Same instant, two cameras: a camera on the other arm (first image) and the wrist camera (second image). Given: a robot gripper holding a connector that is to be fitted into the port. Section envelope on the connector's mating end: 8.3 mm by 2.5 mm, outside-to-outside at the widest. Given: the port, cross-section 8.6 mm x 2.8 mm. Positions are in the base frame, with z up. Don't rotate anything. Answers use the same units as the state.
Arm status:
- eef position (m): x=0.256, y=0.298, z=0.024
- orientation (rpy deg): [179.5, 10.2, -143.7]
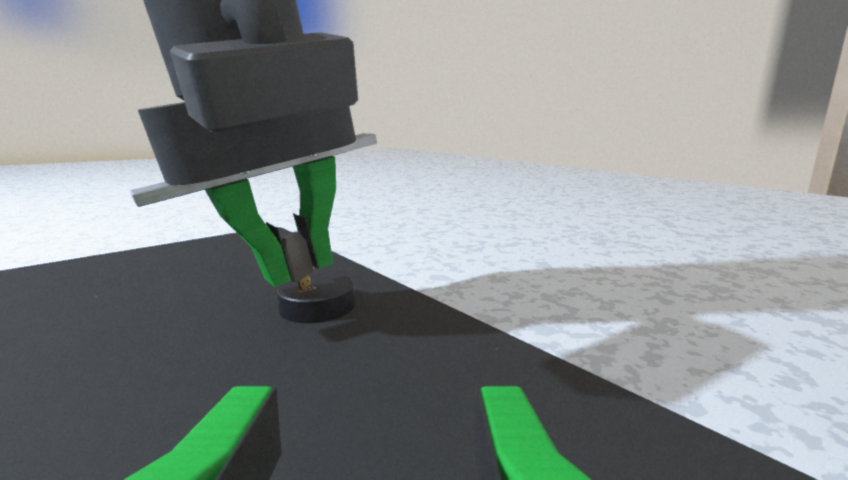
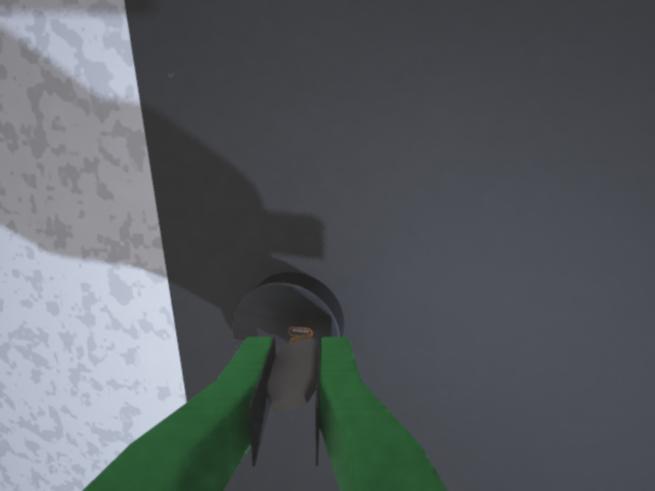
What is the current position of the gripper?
x=0.256, y=0.298, z=0.024
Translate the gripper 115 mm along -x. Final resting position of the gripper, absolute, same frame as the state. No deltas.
x=0.141, y=0.298, z=0.024
